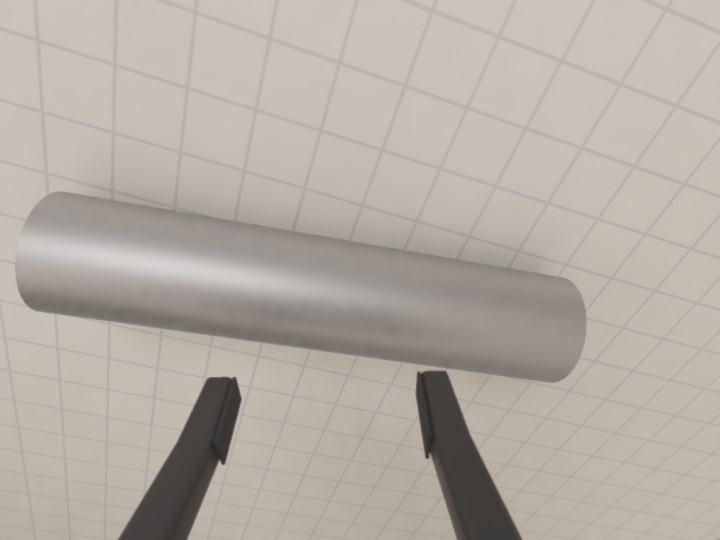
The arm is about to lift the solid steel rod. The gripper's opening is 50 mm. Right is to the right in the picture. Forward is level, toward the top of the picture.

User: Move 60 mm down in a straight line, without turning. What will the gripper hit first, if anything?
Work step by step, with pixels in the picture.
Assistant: Path of the gripper's tip: (327, 385) to (334, 268)
Height above the table: 65 mm to 5 mm
After 24 mm, a finger hits the solid steel rod at (251, 321).
Answer: The solid steel rod
